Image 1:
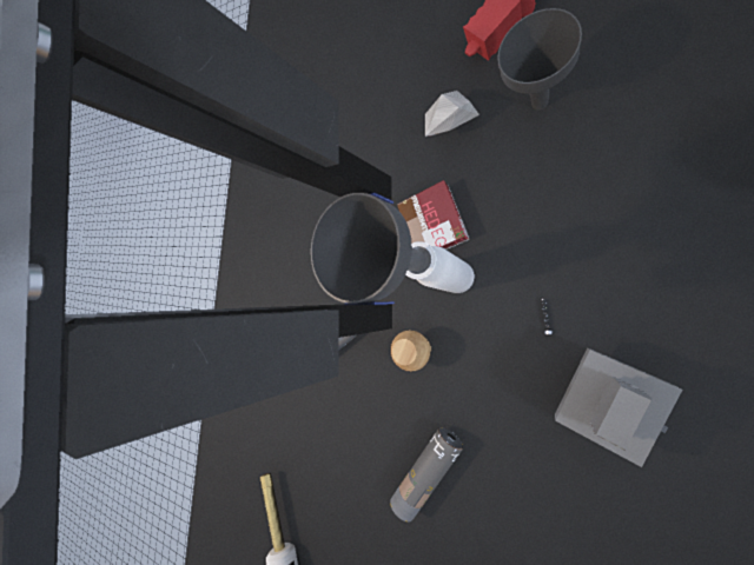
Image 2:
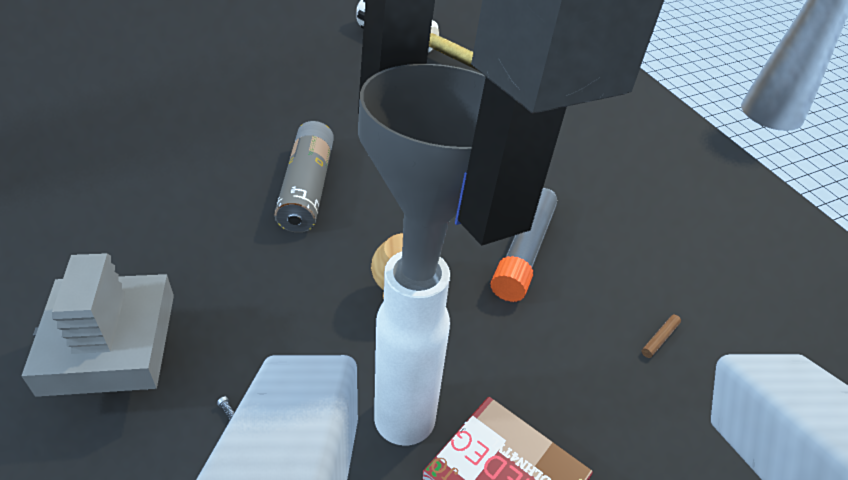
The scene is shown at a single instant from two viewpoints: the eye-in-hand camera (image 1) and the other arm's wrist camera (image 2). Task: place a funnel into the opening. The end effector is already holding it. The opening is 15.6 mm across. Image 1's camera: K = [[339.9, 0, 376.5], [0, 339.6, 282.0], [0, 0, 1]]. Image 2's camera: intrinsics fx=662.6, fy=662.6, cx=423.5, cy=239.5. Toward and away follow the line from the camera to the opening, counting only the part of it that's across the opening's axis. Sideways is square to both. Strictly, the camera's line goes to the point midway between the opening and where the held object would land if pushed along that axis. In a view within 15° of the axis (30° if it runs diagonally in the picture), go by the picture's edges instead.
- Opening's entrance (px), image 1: [417, 260]
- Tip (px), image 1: [416, 260]
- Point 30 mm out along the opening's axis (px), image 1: [395, 250]
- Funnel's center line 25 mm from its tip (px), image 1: [393, 256]
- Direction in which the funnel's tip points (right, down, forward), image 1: [0.54, 0.03, 0.84]
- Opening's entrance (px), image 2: [417, 271]
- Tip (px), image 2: [418, 269]
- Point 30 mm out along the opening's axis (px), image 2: [423, 201]
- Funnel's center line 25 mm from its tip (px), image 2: [428, 206]
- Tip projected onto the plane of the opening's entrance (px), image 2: [418, 270]
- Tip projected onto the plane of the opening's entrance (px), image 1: [416, 260]
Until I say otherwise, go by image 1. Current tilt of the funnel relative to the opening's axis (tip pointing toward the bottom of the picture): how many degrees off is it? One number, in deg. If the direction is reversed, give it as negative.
-5
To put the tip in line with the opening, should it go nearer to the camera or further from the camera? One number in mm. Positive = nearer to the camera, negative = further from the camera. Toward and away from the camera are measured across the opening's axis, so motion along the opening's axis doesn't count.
0.3
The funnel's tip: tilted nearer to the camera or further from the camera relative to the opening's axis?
Nearer
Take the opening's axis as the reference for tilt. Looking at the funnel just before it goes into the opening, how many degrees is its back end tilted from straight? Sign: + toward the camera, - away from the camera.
-4°
